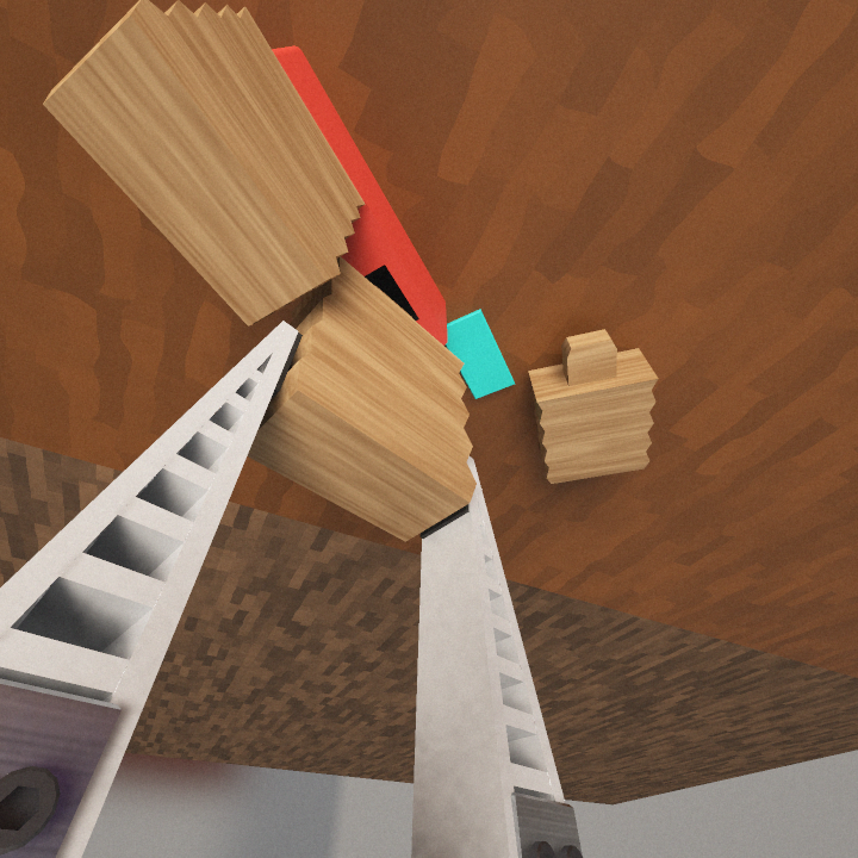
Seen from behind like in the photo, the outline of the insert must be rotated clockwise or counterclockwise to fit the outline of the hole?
clockwise
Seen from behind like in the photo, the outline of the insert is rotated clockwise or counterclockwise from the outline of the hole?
counterclockwise
